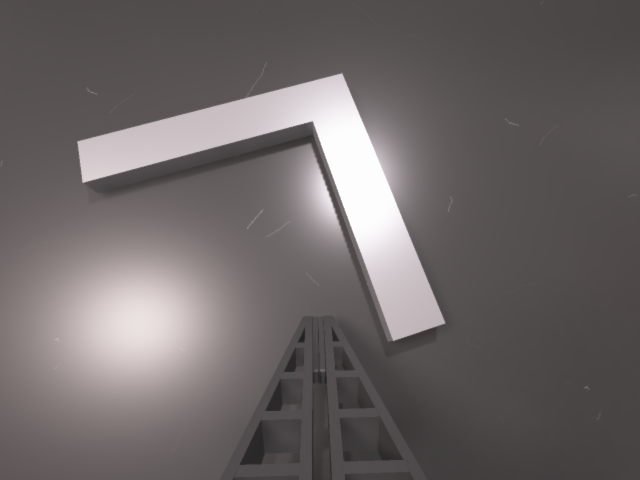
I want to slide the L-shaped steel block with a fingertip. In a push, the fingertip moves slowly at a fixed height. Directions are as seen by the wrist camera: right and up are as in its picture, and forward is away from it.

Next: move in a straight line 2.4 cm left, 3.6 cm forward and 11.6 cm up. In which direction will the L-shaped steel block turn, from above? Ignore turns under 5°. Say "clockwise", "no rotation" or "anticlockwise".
no rotation

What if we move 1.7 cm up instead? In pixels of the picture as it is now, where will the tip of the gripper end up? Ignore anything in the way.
(318, 282)
